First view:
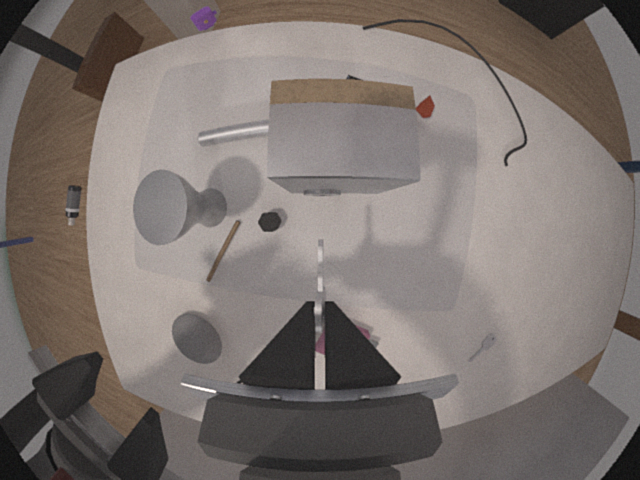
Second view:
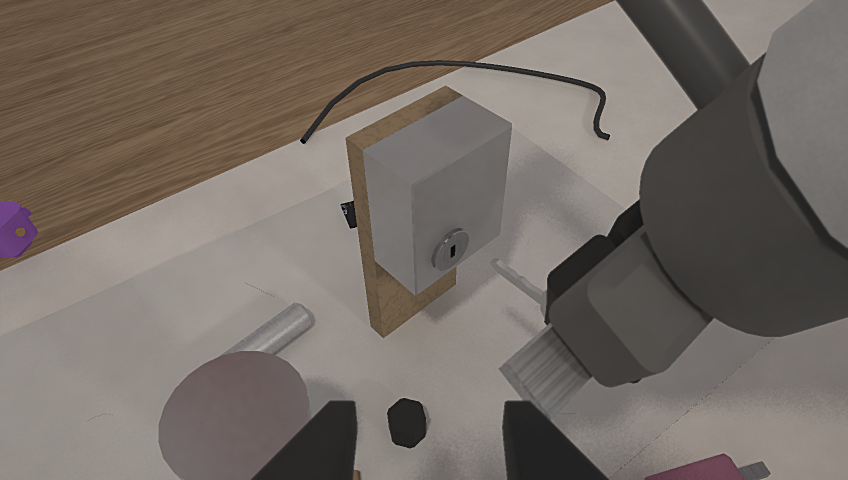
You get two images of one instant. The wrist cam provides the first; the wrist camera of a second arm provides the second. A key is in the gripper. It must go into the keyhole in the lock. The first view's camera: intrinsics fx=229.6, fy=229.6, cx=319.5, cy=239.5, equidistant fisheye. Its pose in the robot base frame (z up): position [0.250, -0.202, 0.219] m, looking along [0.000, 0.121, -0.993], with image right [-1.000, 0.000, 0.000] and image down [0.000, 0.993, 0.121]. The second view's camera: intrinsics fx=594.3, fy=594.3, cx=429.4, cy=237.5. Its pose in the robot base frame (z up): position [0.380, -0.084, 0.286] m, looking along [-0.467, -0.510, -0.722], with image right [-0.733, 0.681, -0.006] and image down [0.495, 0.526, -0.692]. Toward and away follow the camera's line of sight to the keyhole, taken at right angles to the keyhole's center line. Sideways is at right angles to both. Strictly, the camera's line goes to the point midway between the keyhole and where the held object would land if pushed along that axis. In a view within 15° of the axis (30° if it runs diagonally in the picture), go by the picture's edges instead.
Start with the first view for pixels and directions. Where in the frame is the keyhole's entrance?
[322, 195]

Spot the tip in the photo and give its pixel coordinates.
[320, 239]

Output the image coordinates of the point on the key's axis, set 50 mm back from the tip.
[320, 326]

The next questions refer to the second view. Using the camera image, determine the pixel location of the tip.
[492, 261]

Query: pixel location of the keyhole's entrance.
[452, 251]

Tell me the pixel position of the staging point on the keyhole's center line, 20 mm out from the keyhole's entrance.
[484, 275]

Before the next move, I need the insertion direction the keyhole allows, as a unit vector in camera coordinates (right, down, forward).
[-0.68, -0.53, 0.51]

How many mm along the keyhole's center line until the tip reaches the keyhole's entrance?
24.2 mm

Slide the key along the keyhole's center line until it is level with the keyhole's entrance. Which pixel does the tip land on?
[451, 230]

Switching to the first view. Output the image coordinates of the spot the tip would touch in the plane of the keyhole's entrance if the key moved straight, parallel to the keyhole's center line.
[320, 193]

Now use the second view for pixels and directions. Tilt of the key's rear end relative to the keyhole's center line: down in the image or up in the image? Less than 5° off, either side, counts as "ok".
ok

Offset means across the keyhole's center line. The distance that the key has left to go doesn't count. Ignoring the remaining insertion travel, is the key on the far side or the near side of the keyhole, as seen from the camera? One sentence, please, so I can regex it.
It is on the near side.

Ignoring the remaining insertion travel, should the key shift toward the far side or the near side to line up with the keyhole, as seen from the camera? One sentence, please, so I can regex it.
It should shift toward the far side.

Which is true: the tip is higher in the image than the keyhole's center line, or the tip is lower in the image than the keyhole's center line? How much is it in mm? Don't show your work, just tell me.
Higher, 7.1 mm

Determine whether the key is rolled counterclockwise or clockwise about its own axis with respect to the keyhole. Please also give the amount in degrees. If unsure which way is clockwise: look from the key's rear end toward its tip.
Hard to tell from this view: somewhere between 3° counterclockwise and 32° counterclockwise. I'd look again from closer, or from another side.

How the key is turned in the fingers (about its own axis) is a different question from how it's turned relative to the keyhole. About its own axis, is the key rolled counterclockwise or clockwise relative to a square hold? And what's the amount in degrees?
Unclear from this view: somewhere between 10° clockwise and 19° counterclockwise. A closer look or another angle would help.
